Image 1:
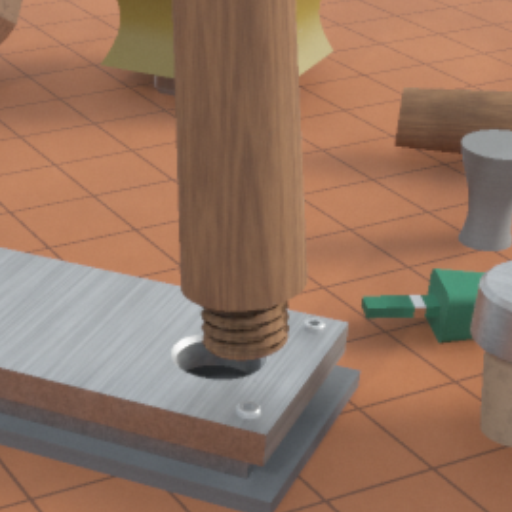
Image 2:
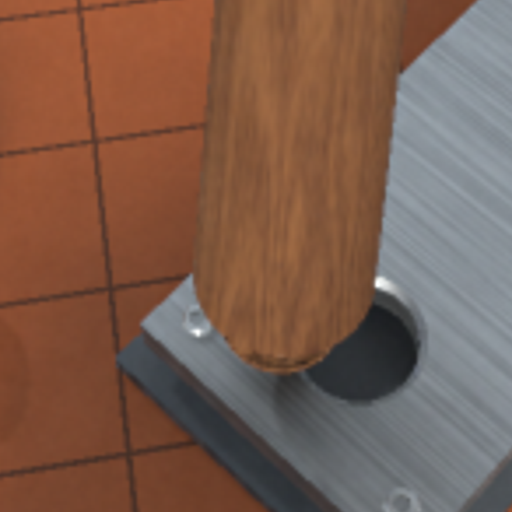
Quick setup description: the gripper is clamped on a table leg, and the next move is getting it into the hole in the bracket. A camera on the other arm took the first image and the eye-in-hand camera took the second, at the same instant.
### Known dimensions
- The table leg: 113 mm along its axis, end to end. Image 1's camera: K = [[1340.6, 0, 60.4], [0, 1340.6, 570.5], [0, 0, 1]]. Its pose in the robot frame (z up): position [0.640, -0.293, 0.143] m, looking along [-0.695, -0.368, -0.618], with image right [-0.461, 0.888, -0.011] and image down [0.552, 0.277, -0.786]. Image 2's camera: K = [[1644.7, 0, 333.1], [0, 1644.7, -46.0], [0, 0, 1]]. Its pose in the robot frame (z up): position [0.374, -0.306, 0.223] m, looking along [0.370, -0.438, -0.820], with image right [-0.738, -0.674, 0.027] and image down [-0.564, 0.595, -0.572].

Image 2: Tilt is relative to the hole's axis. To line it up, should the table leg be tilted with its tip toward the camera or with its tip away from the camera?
Tilt it 6° with its tip away from the camera.
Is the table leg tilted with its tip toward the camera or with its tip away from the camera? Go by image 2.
It's tilted 6° with its tip toward the camera.
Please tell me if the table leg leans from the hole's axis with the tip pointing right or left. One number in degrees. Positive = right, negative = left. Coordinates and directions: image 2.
-2
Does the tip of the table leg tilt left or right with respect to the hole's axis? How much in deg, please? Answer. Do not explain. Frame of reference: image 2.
left, 2°
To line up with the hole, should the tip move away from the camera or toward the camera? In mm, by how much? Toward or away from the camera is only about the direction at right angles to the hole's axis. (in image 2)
away, 1.4 mm
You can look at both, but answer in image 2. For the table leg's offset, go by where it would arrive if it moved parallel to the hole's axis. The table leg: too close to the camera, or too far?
Too close
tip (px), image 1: [245, 341]
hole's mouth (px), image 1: [218, 355]
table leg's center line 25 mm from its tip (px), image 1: [241, 211]
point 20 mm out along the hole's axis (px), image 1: [225, 259]
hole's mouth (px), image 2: [358, 338]
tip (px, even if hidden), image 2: [280, 319]
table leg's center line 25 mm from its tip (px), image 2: [290, 216]
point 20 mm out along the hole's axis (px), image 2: [365, 276]
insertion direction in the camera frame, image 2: [-0.03, 0.57, 0.82]
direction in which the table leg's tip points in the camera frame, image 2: [-0.07, 0.65, 0.76]
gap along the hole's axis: 8.5 mm
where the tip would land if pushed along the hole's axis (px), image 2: [280, 344]
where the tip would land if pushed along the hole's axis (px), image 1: [242, 381]
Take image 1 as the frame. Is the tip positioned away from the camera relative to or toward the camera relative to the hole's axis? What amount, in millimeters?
toward, 9.2 mm
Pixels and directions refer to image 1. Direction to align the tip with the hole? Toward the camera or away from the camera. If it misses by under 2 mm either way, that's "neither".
away
